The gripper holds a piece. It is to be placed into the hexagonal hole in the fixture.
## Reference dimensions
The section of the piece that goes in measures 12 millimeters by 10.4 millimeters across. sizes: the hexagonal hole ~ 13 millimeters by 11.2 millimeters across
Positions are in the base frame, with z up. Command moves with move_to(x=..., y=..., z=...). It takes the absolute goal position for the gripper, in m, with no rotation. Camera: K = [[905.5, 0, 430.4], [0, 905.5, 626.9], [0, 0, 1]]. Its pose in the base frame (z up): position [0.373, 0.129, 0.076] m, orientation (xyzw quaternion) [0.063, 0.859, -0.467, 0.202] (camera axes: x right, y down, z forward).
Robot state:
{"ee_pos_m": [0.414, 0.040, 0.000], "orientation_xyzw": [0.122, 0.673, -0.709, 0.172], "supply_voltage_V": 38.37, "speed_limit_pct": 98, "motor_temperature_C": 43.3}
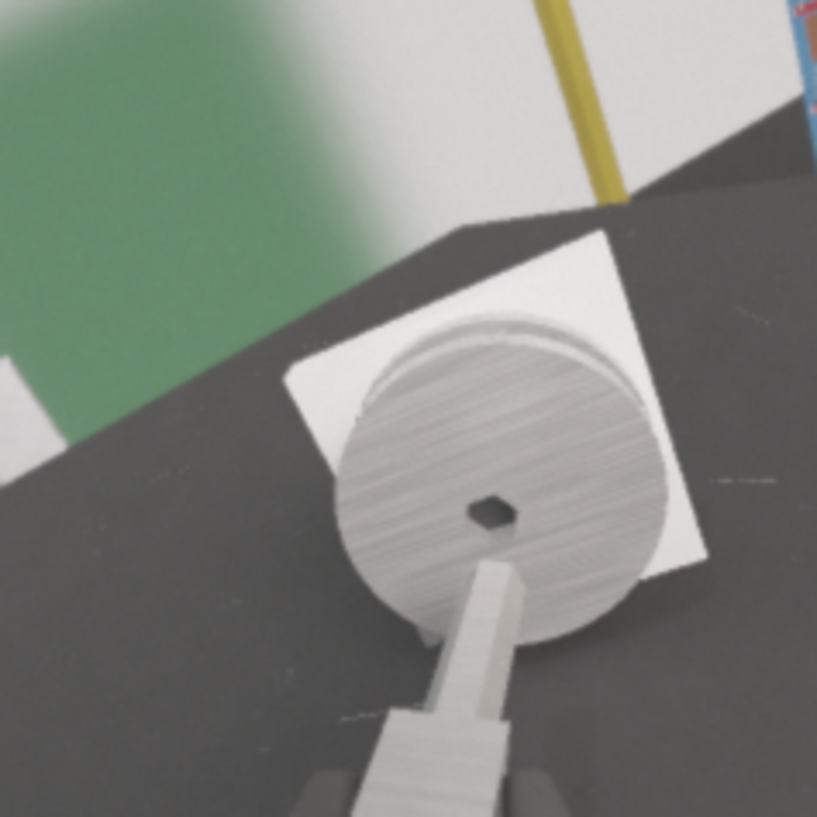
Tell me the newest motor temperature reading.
43.3 C
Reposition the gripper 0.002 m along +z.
move_to(x=0.414, y=0.040, z=0.002)
